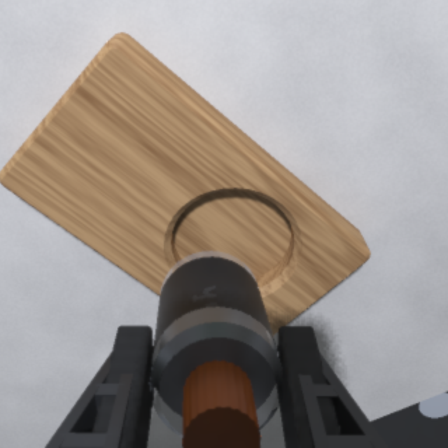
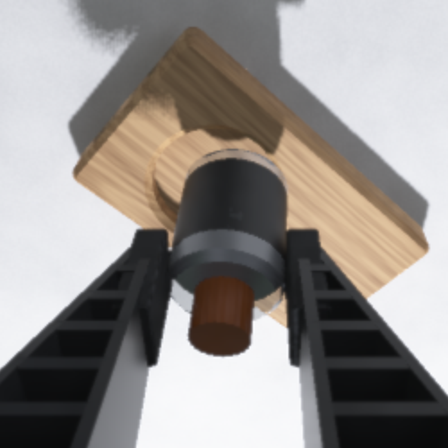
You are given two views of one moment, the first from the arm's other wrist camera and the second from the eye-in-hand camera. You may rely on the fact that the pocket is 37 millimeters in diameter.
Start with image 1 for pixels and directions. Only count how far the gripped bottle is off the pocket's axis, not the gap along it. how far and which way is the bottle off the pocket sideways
7.1 mm left
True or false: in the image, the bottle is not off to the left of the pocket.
False
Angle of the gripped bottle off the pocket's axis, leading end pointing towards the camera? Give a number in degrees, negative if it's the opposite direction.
-13.2
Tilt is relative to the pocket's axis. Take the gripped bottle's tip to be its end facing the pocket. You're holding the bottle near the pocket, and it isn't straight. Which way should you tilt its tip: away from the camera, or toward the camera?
toward
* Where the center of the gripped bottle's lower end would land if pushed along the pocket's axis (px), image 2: (237, 166)
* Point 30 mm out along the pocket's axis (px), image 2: (207, 249)
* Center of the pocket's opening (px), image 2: (214, 189)
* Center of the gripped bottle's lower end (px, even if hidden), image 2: (236, 184)
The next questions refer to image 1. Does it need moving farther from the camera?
No.
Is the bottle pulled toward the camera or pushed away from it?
pushed
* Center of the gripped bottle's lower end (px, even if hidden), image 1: (209, 294)
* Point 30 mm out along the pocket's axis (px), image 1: (238, 329)
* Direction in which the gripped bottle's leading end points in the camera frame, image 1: [-0.03, -0.13, 0.99]
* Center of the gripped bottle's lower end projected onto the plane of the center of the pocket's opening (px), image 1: (209, 269)
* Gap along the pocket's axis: 10.4 mm
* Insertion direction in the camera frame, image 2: [0.00, -0.56, 0.83]
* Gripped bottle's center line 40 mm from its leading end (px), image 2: (223, 304)
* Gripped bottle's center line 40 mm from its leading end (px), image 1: (218, 402)
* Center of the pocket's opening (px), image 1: (232, 248)
